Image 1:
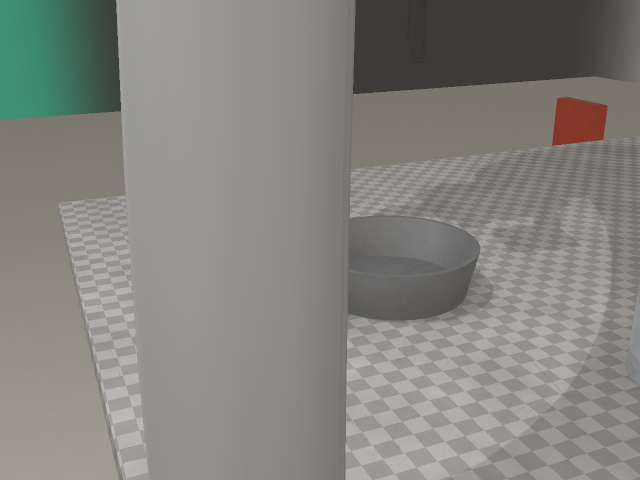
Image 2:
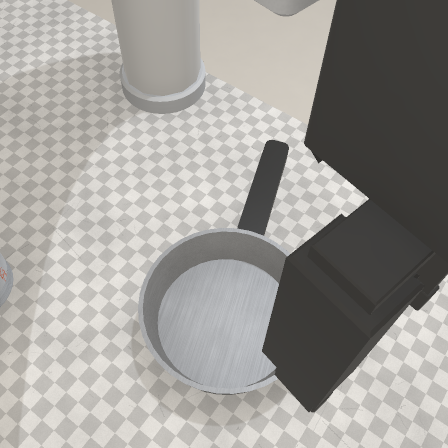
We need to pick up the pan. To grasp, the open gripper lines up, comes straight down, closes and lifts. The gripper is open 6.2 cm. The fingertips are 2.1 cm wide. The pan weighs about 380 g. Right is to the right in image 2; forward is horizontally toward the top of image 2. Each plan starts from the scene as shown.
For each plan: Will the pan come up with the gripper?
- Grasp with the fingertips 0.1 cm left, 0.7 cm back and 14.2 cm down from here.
No
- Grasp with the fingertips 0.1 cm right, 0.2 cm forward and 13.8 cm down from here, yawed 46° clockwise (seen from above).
No
